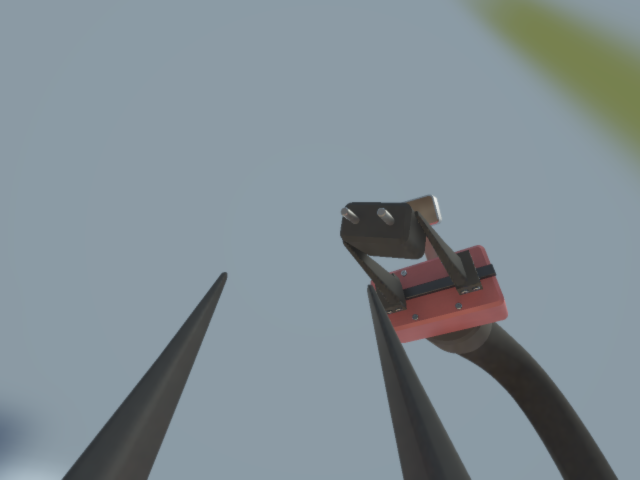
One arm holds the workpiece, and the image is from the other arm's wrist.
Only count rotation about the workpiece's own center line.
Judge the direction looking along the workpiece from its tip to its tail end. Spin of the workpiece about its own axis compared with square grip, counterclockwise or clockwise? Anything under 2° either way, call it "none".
clockwise

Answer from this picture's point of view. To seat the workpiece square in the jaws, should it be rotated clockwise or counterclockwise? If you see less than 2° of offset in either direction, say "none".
counterclockwise
